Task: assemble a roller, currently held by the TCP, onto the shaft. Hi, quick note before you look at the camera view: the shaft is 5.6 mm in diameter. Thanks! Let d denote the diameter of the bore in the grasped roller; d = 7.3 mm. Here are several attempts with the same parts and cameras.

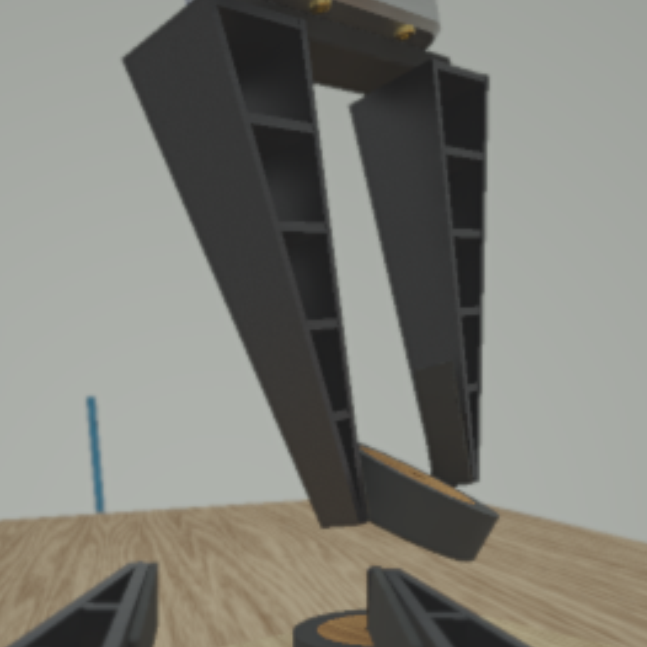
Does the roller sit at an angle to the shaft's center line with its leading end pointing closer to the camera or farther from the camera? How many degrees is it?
1 degree farther
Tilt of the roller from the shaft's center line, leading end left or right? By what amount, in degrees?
28 degrees left
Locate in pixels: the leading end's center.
(392, 520)
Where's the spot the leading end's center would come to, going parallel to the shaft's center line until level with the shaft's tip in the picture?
(392, 568)

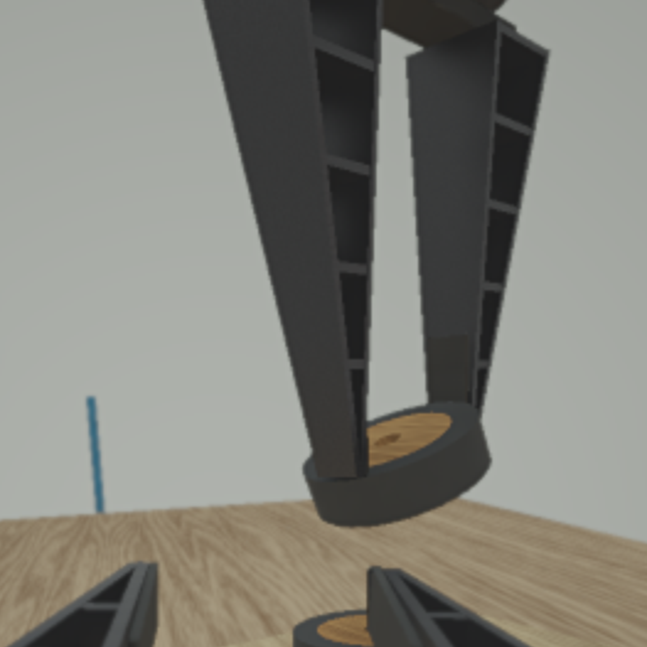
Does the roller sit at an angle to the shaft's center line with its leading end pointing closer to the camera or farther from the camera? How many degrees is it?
16 degrees farther
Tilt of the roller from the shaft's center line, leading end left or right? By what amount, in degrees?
16 degrees right
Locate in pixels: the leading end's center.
(402, 486)
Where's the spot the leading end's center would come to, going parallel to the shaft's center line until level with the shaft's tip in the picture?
(403, 566)

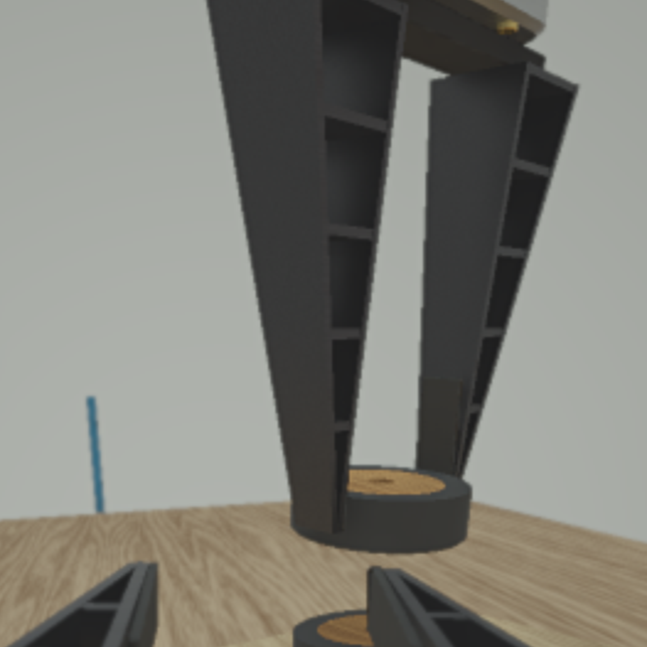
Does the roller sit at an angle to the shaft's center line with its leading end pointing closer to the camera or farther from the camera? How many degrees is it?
6 degrees farther
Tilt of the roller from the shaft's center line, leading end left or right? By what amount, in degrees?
5 degrees left
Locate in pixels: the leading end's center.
(376, 530)
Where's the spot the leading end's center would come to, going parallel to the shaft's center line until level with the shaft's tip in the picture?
(377, 567)

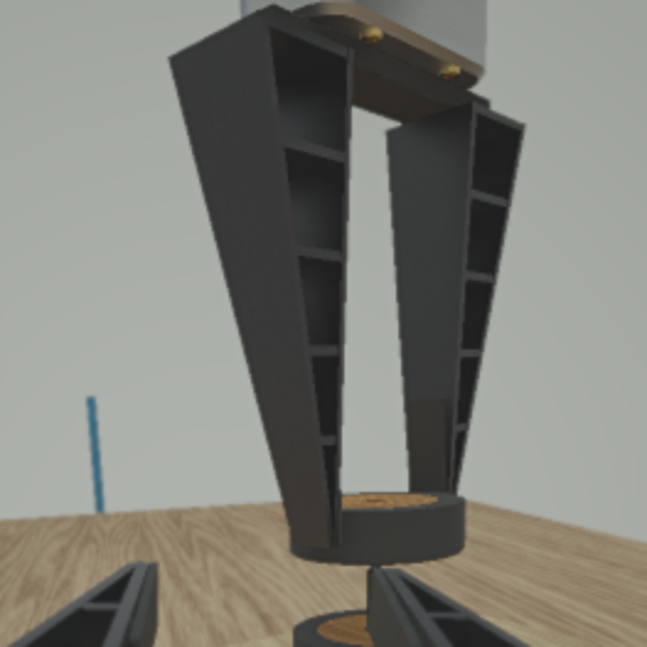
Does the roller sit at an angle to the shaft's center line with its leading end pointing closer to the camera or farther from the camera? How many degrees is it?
0 degrees
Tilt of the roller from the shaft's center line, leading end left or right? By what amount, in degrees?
0 degrees
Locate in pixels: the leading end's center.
(375, 550)
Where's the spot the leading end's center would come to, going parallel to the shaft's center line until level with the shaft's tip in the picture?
(376, 566)

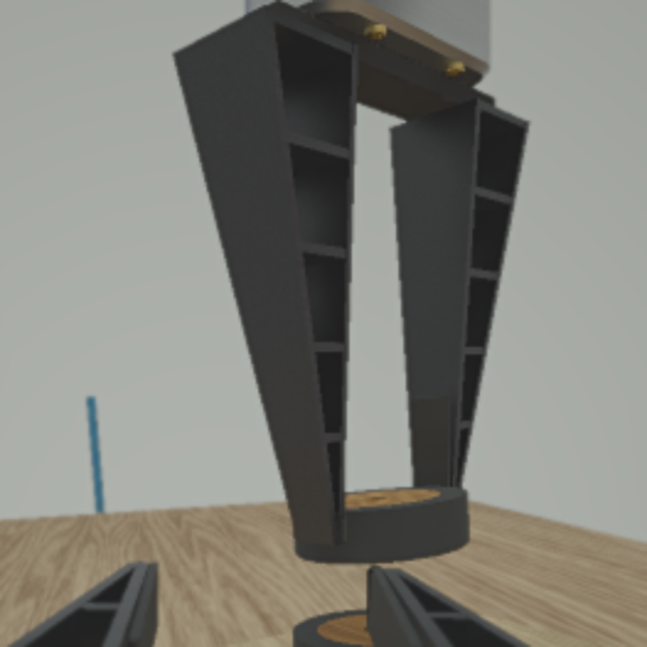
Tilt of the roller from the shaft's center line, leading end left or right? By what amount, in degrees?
3 degrees right
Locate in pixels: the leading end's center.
(380, 547)
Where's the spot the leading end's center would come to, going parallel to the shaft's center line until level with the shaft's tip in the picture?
(381, 566)

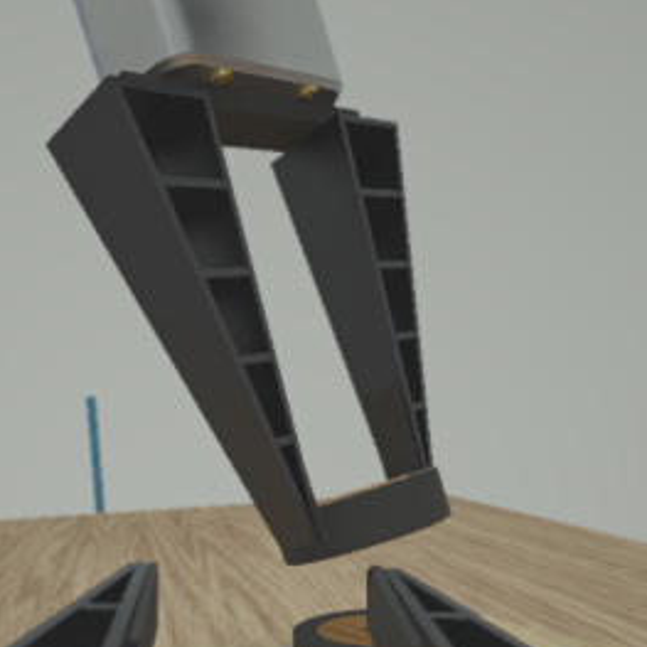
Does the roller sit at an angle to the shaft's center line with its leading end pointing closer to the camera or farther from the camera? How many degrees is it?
4 degrees closer
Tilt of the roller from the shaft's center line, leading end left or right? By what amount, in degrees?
16 degrees right
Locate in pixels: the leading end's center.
(367, 540)
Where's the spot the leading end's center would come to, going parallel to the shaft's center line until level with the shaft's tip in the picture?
(367, 565)
